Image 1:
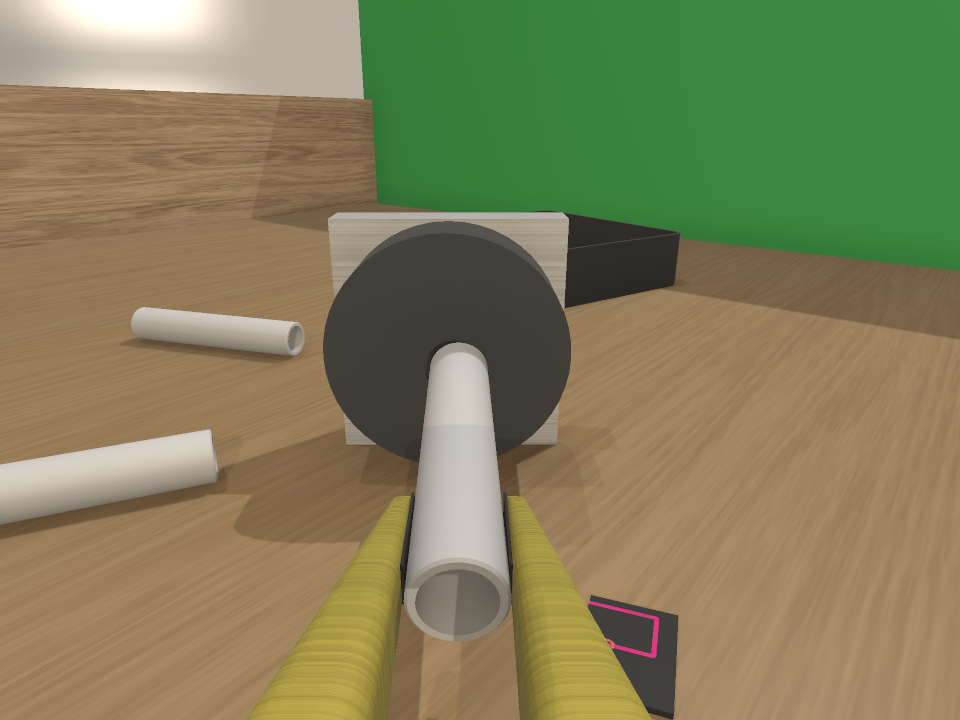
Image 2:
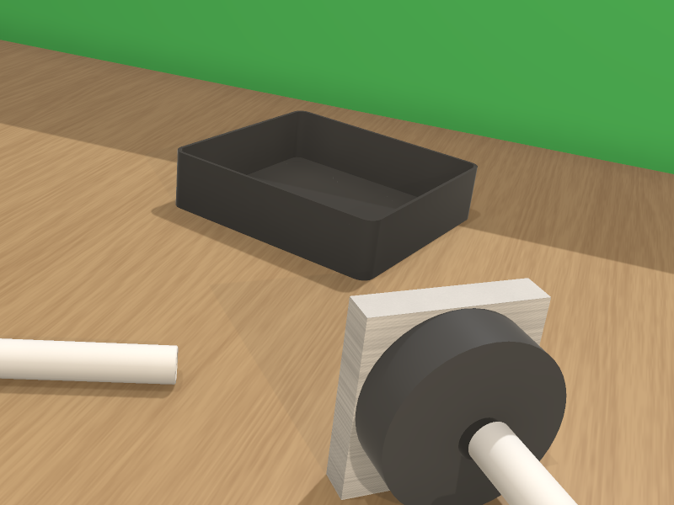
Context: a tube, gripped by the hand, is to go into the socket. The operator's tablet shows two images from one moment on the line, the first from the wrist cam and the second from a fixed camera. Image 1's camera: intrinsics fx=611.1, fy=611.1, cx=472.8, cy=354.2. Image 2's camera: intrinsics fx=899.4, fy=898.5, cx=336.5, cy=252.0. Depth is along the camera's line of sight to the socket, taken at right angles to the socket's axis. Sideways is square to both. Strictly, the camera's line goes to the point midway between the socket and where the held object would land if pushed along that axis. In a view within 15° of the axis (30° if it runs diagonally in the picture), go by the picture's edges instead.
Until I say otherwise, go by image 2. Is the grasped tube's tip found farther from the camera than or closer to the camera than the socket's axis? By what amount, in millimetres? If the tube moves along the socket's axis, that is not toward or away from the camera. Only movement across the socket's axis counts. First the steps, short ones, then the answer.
Image 2: tip at [489, 441], socket at [480, 438]
Image 1: tip at [458, 369], socket at [454, 368]
Let g be the gap along the axis, d the offset away from image 2's camera, and s the offset to the right in image 2
s ≈ 2.1 mm
In image 2 it looks 2.9 mm out along the axis: 0.77 g + 0.64 d = 2.9
In image 1 it looks 1.4 mm across the axis (right is positive): 0.71 d + 0.7 s = 1.4
Solving: g = 3.8 mm, d = -0.1 mm
=> 0.1 mm closer
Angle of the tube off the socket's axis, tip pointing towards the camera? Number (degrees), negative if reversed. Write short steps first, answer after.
Tip at [489, 441]
30 mm back along its center line: [529, 488]
If it were straight, that would be at [528, 487]
The difference has a component of 1.5 px farther from the camera
At about 1.56 px/mm, that's 1.5 / 1.56 = 1.0 mm
Its rear end leans asin(1.0 / 30) = 2° that way, so its tip points closer to the camera
=> 2
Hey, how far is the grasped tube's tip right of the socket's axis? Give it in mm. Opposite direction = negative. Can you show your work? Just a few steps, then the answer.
Tip at [489, 441], socket at [480, 438]
Gap along the axis ≈ 3.9 mm
Pushed straight in, it lands at [484, 435]
Its miss has a component of 4.8 px right
Scale that way ≈ 2.34 px/mm
Offset = 4.8 / 2.34 = 2.1 mm
=> 2.1
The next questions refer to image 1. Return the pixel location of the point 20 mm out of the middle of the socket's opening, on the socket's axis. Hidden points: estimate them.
[453, 391]
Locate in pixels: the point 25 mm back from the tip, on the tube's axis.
[458, 400]
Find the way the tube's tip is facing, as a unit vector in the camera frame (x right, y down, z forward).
[-0.02, -0.38, 0.93]
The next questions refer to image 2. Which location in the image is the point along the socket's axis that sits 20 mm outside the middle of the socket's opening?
[505, 468]
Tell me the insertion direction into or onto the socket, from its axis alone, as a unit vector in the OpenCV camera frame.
[-0.38, -0.44, 0.81]
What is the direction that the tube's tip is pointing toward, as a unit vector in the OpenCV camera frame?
[-0.39, -0.46, 0.80]
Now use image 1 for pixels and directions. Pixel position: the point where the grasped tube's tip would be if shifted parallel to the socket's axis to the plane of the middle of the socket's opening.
[459, 365]
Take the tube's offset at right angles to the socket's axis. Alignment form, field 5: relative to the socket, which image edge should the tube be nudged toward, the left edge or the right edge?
Left edge
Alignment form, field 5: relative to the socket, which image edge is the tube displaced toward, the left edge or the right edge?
Right edge
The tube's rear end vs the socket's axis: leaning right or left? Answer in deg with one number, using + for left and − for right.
-1
